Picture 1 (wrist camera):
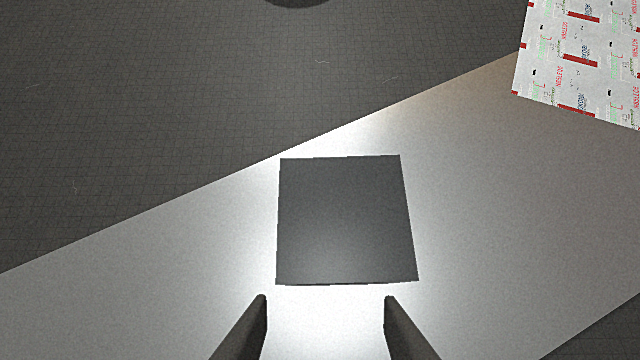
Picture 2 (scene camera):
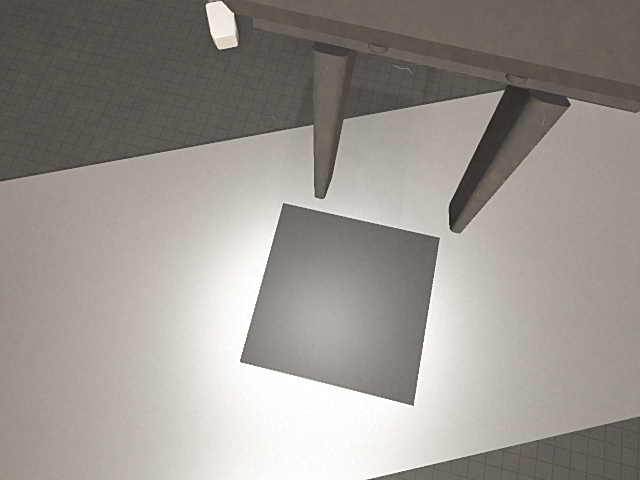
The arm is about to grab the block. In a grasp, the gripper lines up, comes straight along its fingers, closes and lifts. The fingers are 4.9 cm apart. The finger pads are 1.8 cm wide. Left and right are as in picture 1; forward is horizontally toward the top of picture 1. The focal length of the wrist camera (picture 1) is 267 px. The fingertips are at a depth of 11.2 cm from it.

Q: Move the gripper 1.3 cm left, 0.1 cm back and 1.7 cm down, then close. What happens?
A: The fingers miss it, and close on air.
